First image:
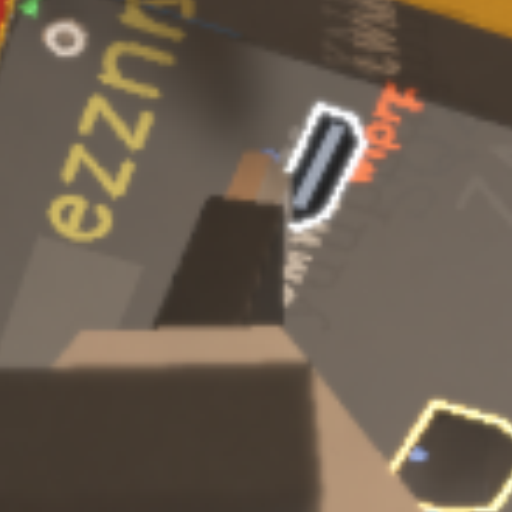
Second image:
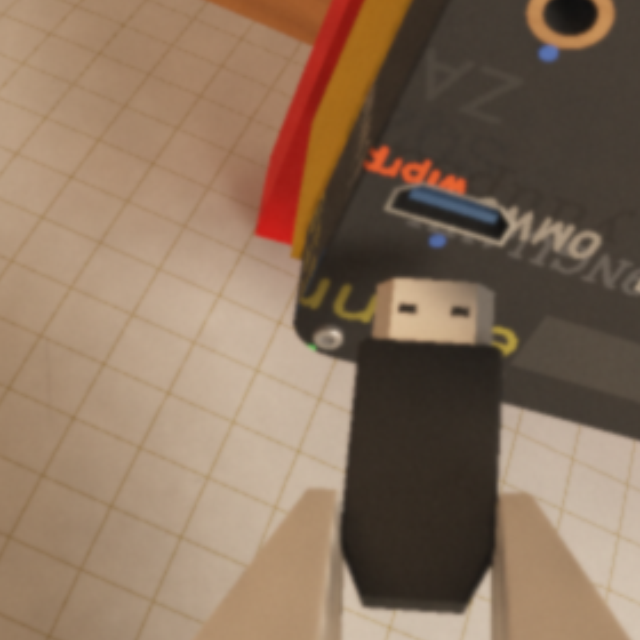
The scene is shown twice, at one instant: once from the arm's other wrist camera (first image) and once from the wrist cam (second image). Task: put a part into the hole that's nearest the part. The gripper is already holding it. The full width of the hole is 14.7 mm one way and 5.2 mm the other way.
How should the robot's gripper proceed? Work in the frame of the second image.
Tilt the part's back end 11° nearer to the camera, pivoting on its tip. Roll it 20° clockwise, as seen from its back end. Move the part 1.7 mm to the right and 4.8 mm nearer to the camera. Then slide it straight in.
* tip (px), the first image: (268, 210)
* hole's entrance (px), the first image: (318, 172)
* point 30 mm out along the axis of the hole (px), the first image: (316, 378)
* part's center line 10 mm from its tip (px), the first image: (244, 273)
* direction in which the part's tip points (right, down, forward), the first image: [0.26, -0.62, 0.74]
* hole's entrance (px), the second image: (453, 211)
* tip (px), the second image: (436, 288)
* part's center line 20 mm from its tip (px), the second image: (424, 441)
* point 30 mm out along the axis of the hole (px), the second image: (446, 410)
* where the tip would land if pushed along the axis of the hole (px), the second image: (438, 238)
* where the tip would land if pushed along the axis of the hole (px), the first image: (270, 157)
